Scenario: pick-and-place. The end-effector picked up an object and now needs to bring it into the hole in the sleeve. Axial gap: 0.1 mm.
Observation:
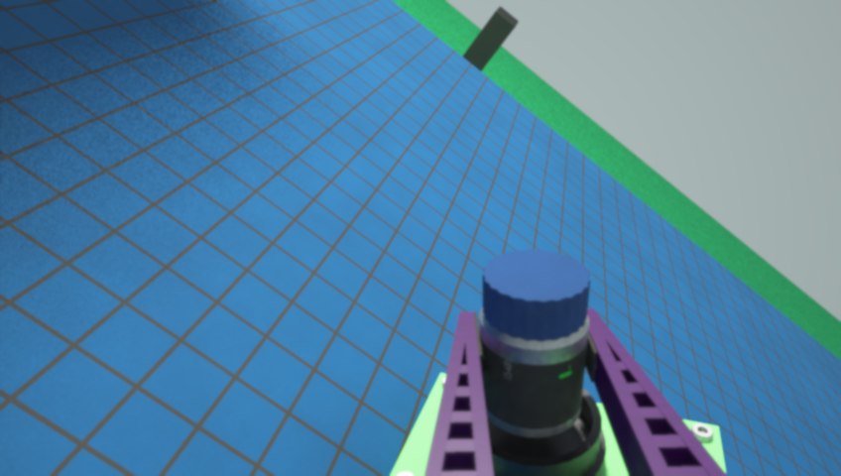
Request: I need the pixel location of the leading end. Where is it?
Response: (529, 405)
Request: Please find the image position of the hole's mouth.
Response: (530, 411)
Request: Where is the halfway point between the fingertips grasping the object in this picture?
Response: (525, 324)
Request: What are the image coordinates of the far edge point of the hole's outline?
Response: (532, 372)
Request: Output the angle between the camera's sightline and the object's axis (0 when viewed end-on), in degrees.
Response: 48.5
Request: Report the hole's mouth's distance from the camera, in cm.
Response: 18.0 cm
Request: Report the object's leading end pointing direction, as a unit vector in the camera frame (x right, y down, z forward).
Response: [0.03, 0.91, 0.42]
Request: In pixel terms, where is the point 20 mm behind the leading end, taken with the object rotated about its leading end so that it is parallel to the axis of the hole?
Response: (531, 351)
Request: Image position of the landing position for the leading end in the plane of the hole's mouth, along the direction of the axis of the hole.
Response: (529, 405)
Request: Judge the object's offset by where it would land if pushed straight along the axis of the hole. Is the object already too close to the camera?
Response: No
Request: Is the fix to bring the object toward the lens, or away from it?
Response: Toward the lens, 2.2 mm.
